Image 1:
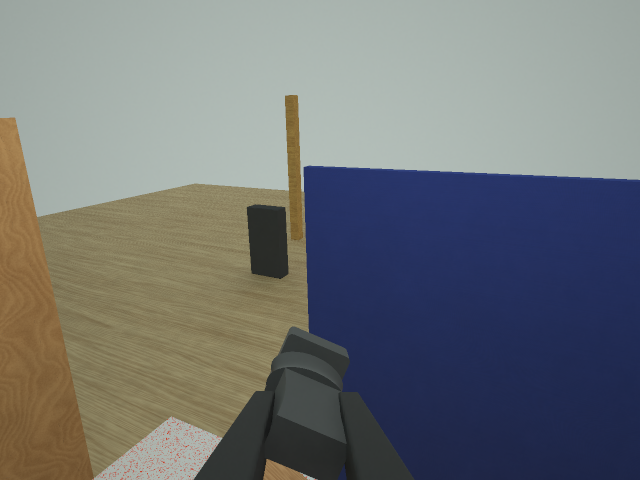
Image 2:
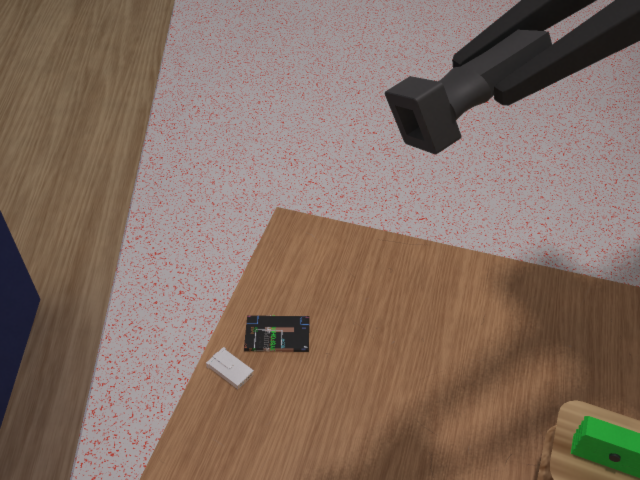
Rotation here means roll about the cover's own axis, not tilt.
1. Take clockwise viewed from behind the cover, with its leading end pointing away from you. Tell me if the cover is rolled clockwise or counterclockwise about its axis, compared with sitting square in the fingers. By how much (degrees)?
22.5° clockwise
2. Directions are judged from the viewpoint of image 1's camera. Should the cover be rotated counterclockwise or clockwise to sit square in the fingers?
counterclockwise
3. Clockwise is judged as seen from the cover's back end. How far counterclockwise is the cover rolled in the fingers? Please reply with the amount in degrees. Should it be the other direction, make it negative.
-22.5
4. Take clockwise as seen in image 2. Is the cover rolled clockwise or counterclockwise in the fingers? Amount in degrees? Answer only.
22.5° counterclockwise
